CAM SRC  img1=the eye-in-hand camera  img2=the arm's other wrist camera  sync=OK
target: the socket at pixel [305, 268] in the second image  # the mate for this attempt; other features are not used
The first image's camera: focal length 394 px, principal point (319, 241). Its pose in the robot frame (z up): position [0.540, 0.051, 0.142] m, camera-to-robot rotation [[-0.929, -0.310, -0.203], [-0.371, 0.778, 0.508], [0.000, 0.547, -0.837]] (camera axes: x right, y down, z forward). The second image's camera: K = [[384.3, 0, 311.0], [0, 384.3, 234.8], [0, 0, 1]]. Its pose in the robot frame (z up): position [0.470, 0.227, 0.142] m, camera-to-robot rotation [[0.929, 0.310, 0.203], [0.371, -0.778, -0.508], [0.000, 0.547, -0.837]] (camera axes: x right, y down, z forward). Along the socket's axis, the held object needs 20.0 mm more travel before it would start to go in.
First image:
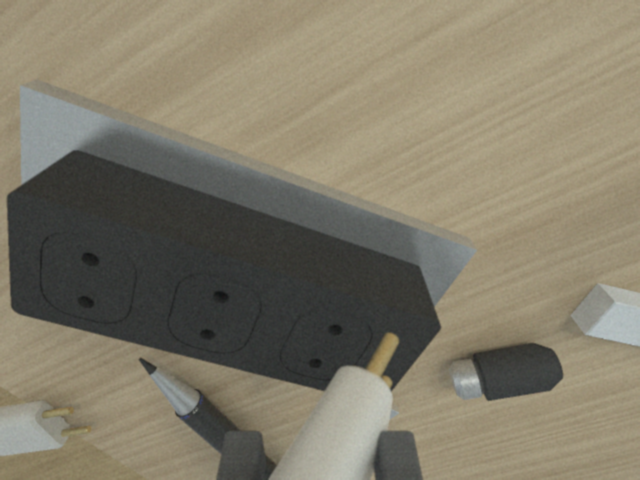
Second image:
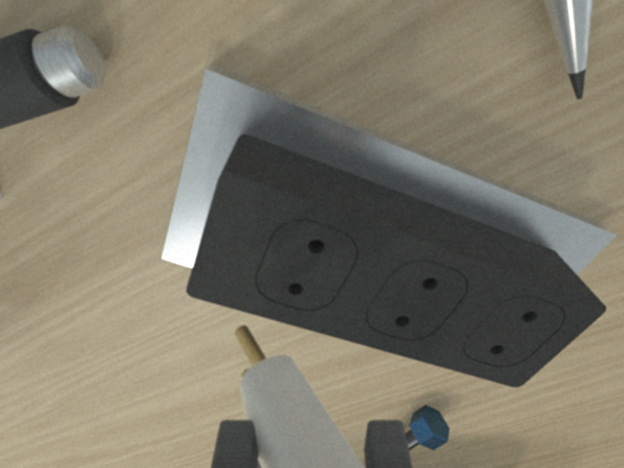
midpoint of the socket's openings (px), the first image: (325, 347)
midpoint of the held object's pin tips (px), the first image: (388, 359)
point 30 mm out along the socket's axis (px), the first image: (326, 423)
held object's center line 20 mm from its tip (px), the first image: (360, 413)
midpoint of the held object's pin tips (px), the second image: (244, 352)
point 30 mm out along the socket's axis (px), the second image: (303, 339)
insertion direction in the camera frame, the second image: [0.00, -0.55, 0.84]
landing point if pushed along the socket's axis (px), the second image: (252, 306)
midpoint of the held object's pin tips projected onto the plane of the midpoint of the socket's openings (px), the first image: (380, 313)
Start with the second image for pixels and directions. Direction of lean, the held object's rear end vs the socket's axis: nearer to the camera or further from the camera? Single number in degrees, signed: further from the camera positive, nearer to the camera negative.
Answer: -6
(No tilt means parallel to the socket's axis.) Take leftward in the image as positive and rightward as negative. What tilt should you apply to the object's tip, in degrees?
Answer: -29°
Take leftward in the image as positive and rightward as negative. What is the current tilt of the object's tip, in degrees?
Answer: 29°
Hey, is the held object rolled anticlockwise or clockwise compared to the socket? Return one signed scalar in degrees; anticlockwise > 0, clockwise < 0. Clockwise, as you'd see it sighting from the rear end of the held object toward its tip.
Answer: 22
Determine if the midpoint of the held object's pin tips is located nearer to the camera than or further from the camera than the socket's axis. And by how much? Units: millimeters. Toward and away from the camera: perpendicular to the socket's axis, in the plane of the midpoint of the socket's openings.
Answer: 19.2 mm further
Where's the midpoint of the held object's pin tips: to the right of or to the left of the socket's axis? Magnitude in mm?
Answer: 16.5 mm left
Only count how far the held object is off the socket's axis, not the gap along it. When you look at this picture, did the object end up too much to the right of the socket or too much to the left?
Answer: left
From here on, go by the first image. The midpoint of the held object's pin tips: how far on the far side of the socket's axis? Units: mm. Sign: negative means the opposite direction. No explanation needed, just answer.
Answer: -14.7
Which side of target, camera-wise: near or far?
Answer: Near.
